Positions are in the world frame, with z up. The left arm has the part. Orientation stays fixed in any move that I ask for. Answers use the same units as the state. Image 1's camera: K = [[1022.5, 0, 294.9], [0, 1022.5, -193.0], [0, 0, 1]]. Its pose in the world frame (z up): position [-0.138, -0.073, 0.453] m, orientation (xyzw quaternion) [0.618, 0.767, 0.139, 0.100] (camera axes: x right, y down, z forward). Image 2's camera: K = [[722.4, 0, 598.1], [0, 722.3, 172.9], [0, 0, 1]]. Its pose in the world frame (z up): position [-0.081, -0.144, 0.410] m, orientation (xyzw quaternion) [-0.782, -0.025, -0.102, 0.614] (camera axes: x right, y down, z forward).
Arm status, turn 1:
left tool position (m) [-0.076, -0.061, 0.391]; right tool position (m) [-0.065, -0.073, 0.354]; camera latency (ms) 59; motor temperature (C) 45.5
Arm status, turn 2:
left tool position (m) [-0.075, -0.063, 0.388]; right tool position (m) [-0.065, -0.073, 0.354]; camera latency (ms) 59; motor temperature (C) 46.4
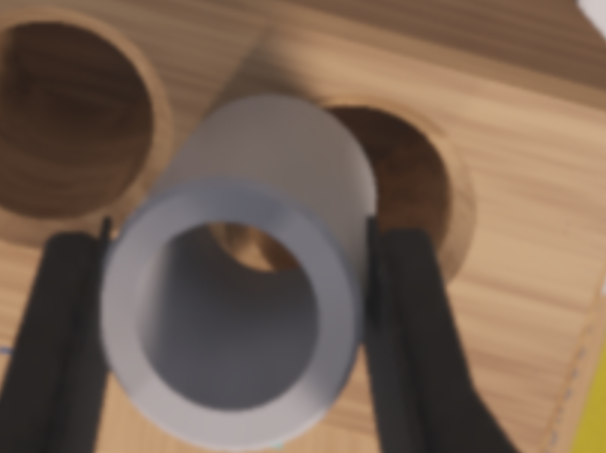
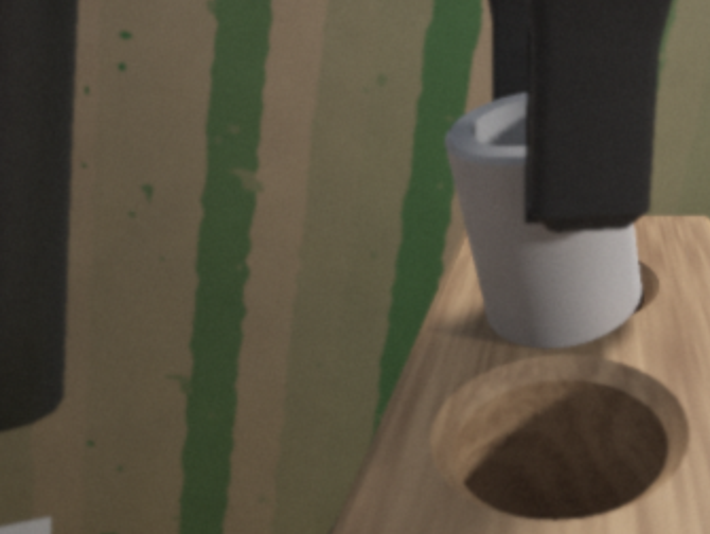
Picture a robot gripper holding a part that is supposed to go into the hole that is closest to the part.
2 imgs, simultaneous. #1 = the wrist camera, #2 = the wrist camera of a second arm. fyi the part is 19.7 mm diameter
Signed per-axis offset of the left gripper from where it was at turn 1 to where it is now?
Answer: [0.001, -0.002, -0.003]
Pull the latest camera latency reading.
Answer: 59 ms
